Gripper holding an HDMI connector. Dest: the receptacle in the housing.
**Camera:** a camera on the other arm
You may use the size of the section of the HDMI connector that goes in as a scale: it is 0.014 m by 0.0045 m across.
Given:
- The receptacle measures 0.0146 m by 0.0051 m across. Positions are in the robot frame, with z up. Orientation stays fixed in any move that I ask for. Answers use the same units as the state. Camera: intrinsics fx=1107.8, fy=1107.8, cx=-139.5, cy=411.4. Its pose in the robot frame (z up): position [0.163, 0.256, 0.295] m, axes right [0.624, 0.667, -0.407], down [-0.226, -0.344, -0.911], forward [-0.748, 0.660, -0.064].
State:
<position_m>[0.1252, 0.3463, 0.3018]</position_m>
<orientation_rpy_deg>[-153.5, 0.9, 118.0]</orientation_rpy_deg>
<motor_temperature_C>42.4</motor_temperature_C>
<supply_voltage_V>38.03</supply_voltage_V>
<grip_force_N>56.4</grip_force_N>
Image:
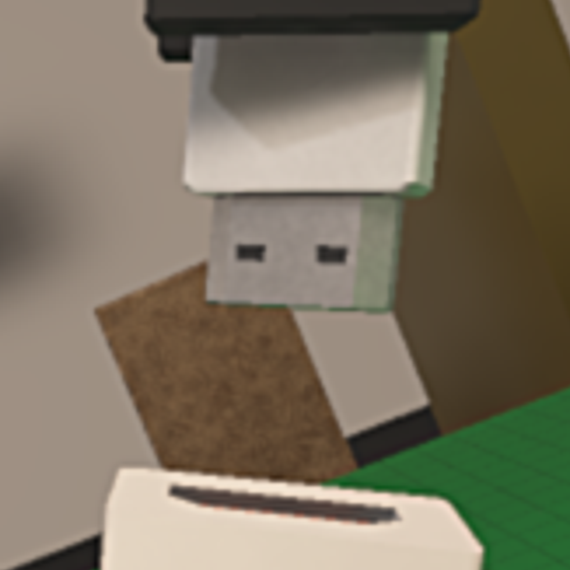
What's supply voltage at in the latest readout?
38.03 V
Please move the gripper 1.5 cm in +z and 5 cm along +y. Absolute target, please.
[0.1252, 0.3963, 0.3168]
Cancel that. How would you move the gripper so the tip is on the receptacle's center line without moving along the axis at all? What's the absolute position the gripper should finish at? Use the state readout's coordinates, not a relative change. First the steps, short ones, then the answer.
Now at [0.1252, 0.3463, 0.3018]
Move by [0.0084, -0.0171, 0.0006]
x: 0.1252 + 0.0084 = 0.1336
y: 0.3463 - 0.0171 = 0.3292
z: 0.3018 + 0.0006 = 0.3024
=> [0.1336, 0.3292, 0.3024]
